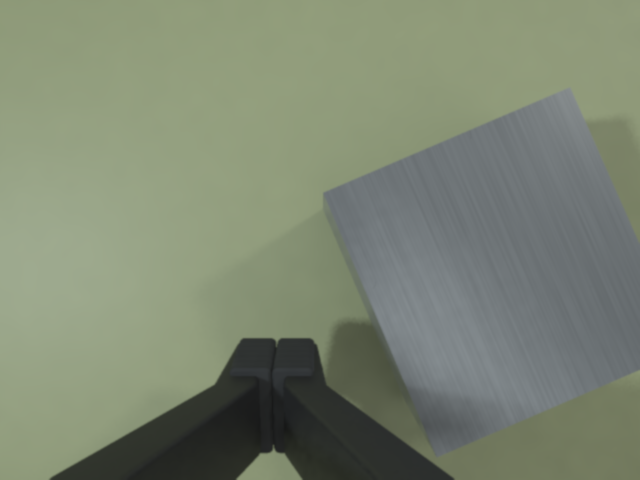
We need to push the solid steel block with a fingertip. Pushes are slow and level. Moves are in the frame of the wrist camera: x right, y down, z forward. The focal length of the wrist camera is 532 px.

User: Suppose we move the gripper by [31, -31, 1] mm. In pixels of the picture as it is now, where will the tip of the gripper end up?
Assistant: [412, 243]

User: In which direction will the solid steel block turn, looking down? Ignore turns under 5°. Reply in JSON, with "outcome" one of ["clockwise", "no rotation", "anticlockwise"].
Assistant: {"outcome": "clockwise"}
